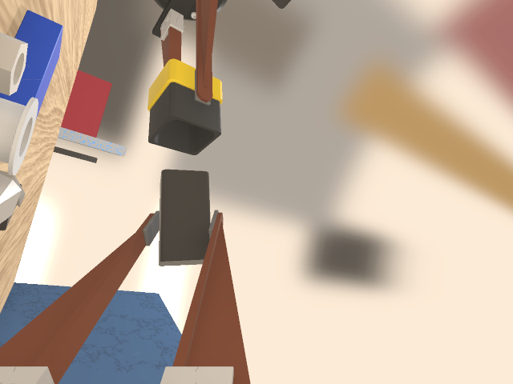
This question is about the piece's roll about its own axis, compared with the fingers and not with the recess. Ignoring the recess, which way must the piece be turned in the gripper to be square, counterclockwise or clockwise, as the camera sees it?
It must be turned counterclockwise in the gripper.
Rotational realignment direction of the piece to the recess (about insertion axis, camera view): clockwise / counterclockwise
clockwise
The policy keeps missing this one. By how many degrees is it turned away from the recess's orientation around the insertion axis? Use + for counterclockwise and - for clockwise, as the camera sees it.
21°
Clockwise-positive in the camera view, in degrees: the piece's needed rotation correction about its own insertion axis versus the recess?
21°
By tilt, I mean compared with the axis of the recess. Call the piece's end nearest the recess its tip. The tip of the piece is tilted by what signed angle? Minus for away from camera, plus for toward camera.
+4°
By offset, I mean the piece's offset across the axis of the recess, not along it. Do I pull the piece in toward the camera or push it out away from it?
Push it out away from the camera, 3.4 mm.
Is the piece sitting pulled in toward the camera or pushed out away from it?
Pulled in toward the camera, 3.4 mm.
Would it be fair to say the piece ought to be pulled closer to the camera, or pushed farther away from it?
pushed
